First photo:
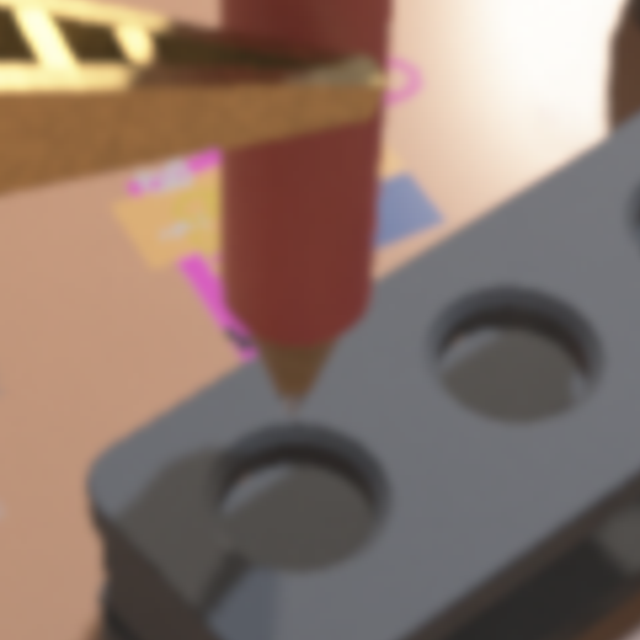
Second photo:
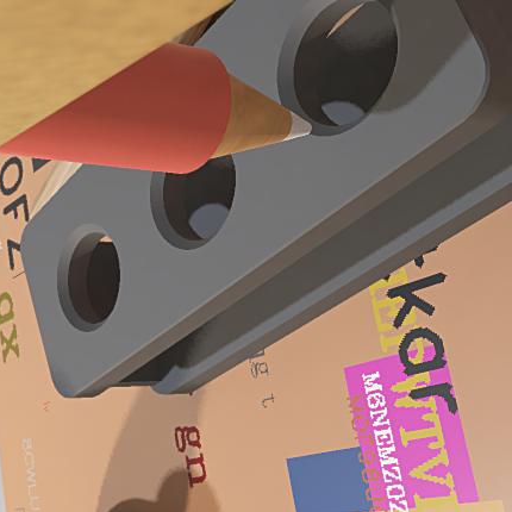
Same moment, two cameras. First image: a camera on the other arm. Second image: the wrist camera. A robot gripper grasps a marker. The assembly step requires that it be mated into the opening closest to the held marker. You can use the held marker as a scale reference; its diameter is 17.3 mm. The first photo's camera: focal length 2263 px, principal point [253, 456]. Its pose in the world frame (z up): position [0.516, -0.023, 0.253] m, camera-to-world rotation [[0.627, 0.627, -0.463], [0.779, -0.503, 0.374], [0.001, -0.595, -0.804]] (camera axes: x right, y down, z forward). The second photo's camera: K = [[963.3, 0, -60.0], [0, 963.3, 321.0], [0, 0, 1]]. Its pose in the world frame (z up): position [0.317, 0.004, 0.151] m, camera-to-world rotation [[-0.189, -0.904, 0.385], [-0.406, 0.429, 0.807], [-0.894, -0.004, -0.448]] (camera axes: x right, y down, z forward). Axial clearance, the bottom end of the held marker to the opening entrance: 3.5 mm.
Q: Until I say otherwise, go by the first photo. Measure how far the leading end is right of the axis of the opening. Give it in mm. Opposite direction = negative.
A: -0.9
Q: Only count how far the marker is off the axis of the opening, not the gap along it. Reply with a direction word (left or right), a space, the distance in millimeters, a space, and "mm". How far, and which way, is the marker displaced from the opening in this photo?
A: left 0.9 mm
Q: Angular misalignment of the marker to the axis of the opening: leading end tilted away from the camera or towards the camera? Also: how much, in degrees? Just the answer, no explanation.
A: 0.6° away
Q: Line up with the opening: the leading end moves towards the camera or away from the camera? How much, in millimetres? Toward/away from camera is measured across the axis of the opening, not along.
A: 10.4 mm towards
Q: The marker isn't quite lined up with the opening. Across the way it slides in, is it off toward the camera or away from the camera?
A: away
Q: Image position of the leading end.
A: [292, 410]
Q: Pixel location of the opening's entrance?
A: [297, 497]
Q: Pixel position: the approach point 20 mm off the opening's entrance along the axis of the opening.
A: [300, 394]
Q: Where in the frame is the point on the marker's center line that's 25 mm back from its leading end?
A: [296, 276]
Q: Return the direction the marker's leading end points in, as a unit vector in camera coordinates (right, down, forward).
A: [-0.01, 0.59, 0.81]
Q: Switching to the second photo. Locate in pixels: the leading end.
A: [307, 128]
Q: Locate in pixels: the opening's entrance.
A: [334, 60]
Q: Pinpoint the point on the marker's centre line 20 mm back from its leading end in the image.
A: [204, 113]
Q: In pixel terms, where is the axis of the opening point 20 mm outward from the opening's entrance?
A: [233, 42]
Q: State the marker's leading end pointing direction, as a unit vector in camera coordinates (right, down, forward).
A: [0.90, 0.02, 0.45]
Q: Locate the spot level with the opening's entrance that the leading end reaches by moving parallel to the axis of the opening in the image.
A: [323, 130]
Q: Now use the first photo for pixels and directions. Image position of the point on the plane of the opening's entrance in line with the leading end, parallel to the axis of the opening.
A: [291, 427]
